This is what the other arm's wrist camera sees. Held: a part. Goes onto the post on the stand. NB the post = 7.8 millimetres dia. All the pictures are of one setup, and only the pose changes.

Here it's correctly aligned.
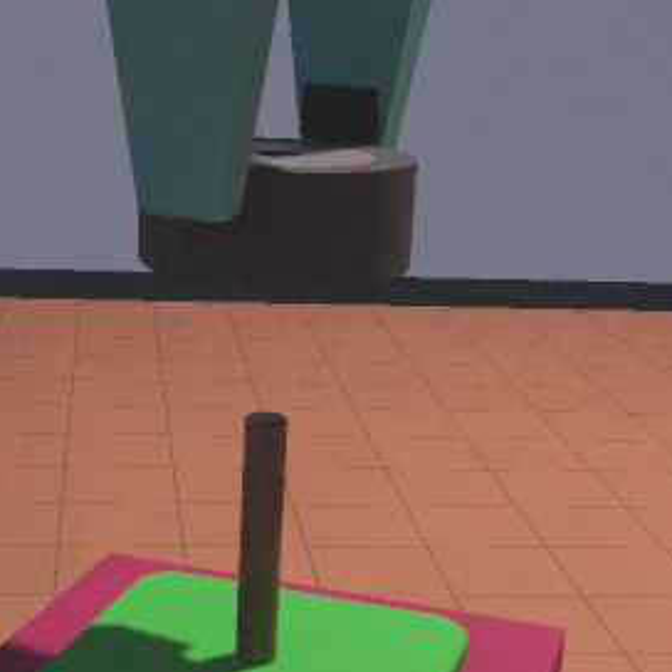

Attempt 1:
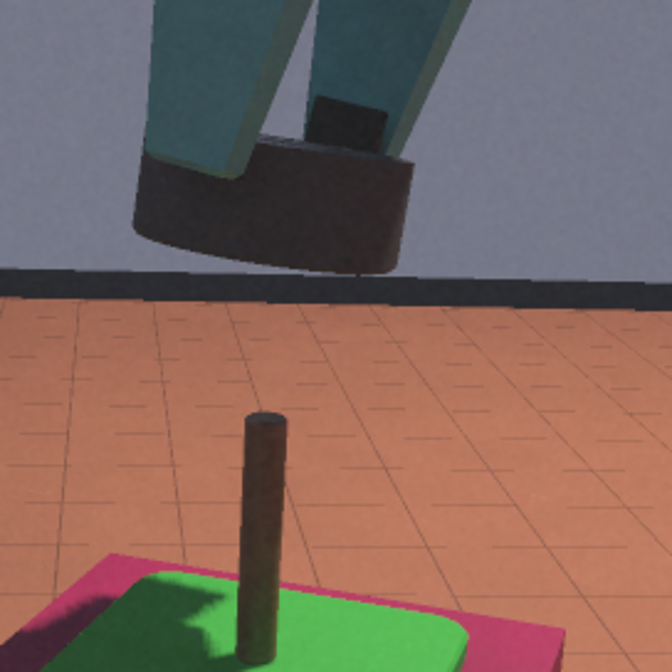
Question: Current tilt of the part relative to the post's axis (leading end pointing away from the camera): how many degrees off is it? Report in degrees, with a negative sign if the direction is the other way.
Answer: -4

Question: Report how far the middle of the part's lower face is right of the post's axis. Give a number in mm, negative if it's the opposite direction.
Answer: -2
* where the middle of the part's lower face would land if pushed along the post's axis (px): (257, 408)

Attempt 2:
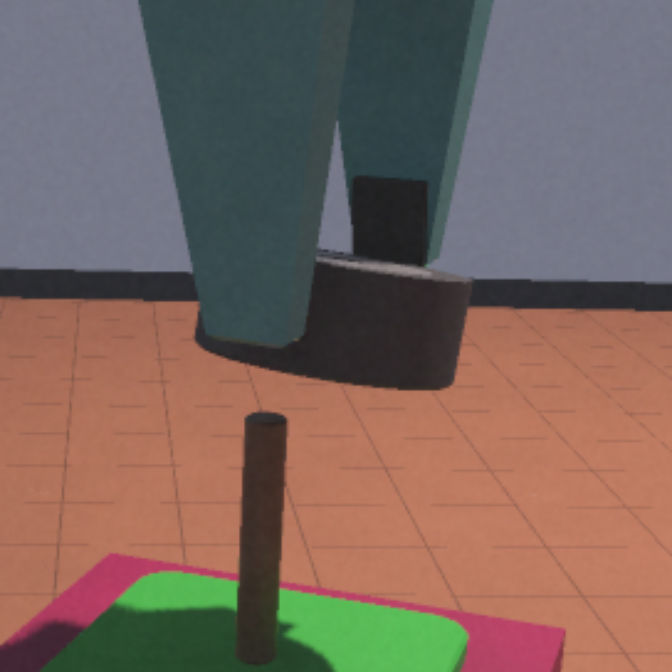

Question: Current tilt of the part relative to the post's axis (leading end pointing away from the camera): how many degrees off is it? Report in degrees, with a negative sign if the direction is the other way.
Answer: -7

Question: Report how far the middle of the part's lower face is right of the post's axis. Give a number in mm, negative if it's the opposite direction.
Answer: 10
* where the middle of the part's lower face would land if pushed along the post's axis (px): (320, 412)

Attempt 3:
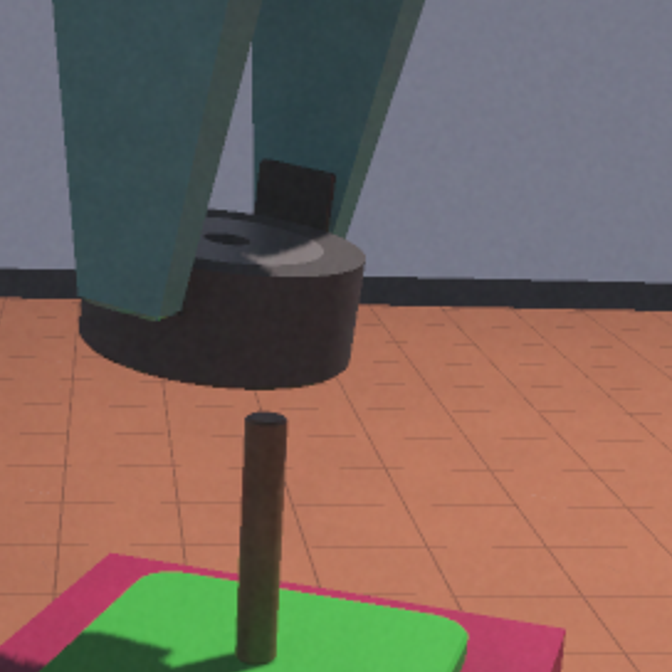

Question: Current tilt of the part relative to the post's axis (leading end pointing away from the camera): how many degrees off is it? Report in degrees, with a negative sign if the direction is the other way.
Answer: 3

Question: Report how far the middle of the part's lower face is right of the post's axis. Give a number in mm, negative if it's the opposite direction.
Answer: -10
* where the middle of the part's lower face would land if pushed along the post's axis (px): (211, 423)

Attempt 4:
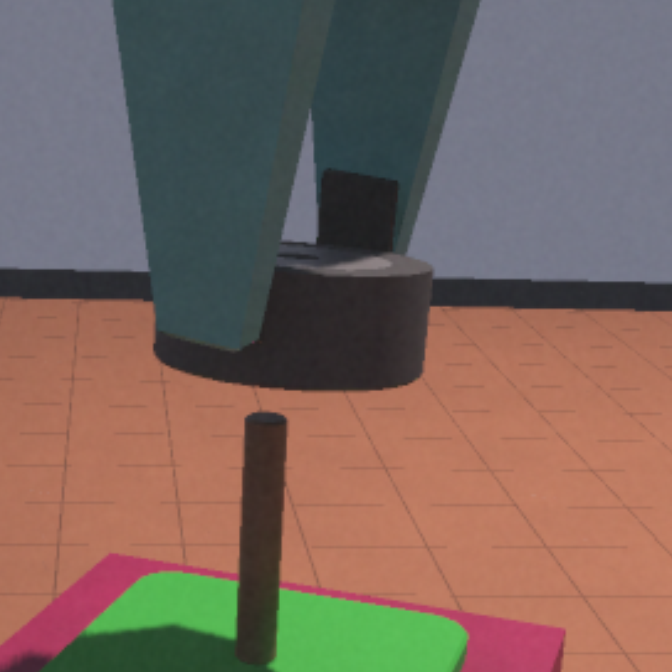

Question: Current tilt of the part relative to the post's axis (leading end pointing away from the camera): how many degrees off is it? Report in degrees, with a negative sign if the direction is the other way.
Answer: -4

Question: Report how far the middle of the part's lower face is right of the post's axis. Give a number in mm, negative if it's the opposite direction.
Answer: 3
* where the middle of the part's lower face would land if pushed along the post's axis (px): (284, 422)
